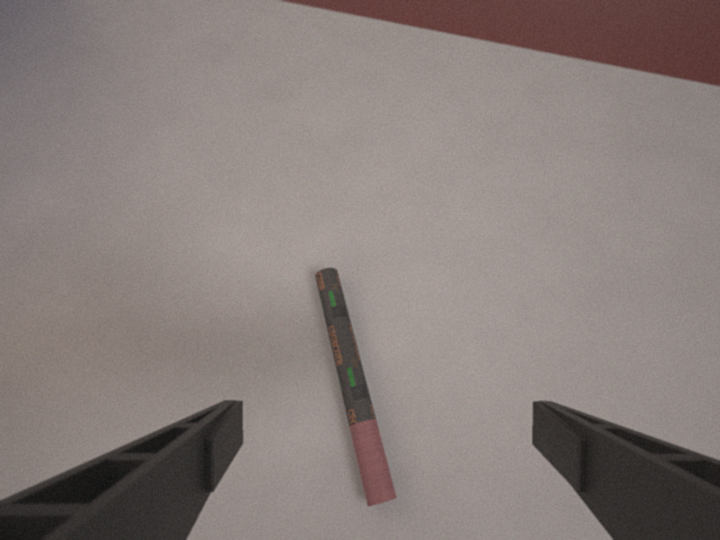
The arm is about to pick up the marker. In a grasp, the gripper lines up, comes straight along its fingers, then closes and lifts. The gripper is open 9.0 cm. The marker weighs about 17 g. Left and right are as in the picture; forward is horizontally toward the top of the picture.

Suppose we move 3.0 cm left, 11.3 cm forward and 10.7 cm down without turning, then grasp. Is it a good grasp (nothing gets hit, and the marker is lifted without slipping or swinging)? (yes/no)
yes

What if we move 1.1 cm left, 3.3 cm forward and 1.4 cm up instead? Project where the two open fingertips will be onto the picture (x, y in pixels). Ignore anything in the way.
[213, 304] and [494, 305]

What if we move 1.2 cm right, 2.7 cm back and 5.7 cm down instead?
[298, 510] and [517, 510]

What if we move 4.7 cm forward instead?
[261, 287] and [505, 288]

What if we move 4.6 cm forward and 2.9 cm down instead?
[275, 317] and [483, 318]

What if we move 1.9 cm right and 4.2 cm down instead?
[316, 435] and [536, 435]

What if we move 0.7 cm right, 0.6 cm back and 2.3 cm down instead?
[277, 449] and [530, 449]

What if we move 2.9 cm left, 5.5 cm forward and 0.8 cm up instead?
[178, 255] and [428, 257]

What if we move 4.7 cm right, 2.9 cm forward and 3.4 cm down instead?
[384, 358] and [596, 359]
